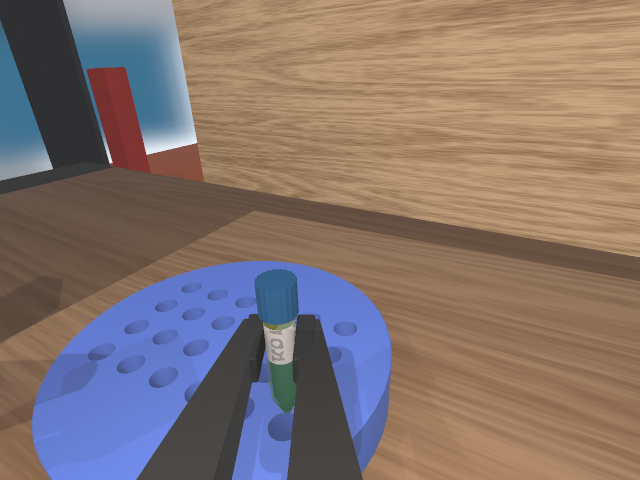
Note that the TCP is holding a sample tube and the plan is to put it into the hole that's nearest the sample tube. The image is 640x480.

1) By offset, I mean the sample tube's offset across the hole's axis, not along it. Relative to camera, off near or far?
Far

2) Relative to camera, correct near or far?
Near

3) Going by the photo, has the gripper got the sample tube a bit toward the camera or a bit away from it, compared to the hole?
A bit away from the camera, 1.7 mm.

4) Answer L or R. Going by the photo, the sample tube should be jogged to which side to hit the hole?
L
